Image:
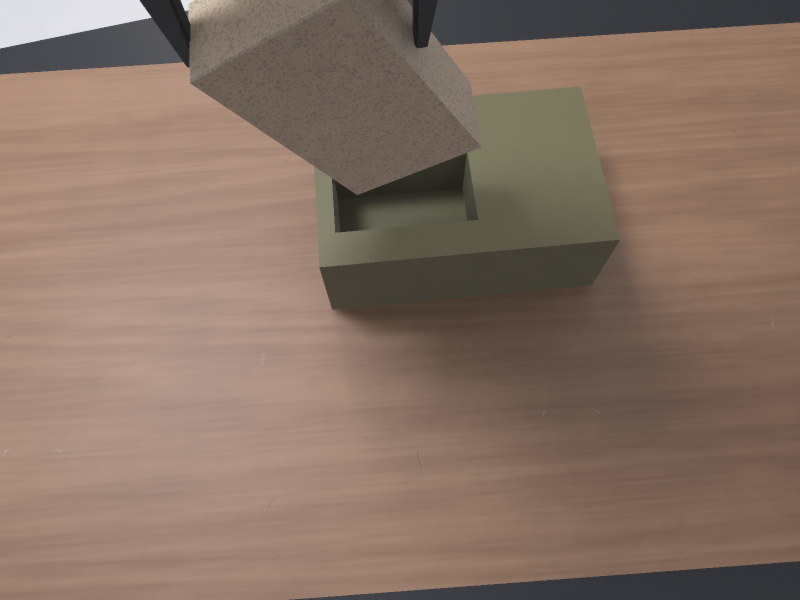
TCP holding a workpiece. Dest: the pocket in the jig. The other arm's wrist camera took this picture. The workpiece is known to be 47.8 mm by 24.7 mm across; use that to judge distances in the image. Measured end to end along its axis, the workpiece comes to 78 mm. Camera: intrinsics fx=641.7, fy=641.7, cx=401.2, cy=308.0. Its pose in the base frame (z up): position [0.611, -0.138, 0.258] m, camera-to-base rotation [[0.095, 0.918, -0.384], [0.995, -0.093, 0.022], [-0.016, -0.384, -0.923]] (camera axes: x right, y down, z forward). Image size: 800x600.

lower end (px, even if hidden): (412, 141)
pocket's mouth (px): (402, 190)
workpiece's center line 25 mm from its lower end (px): (375, 106)
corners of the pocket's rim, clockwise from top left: (330, 162), (467, 150), (478, 219), (335, 232)
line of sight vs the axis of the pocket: 33.0 deg
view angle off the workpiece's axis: 39.0 deg
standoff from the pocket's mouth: 34.6 mm
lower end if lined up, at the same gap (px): (401, 135)
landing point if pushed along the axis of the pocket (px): (412, 196)
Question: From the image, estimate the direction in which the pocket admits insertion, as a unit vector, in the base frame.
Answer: [0.00, 0.00, -1.00]
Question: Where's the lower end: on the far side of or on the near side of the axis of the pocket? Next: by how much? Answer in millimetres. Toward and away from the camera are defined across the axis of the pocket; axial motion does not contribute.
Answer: near side, 2.5 mm
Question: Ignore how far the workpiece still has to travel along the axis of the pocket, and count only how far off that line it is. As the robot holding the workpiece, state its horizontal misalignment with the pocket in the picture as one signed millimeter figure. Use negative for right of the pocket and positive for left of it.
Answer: -3.8 mm
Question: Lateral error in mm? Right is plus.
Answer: 3.8 mm
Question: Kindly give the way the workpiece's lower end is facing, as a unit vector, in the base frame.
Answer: [-0.09, 0.48, -0.87]
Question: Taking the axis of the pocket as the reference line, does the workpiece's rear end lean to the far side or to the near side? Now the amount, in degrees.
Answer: near side, 8.3 deg
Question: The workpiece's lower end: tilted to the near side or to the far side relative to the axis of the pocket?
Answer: far side
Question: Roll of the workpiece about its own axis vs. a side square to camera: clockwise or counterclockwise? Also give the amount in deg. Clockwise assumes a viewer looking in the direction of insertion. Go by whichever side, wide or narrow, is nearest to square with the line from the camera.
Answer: clockwise, 32.8 deg
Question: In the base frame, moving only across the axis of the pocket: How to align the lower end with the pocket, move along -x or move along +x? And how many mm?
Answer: -x, 2.9 mm
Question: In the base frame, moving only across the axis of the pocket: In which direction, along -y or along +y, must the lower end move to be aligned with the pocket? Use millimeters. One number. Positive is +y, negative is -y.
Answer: -3.6
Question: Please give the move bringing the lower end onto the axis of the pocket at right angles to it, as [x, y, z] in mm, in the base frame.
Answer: [-2.9, -3.6, 0.0]
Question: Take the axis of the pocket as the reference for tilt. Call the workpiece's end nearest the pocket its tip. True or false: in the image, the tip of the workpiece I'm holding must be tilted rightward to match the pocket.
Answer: False
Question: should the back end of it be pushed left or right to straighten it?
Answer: right
